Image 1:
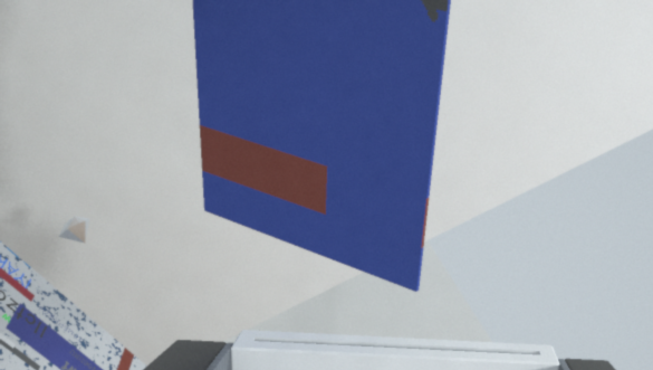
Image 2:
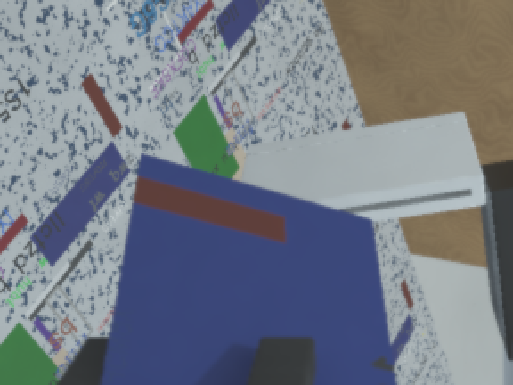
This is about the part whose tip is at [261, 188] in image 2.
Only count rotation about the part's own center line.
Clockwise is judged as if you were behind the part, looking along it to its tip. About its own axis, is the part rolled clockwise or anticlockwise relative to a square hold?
clockwise

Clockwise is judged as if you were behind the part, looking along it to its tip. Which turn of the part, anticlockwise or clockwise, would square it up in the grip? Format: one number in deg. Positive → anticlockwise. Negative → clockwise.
23
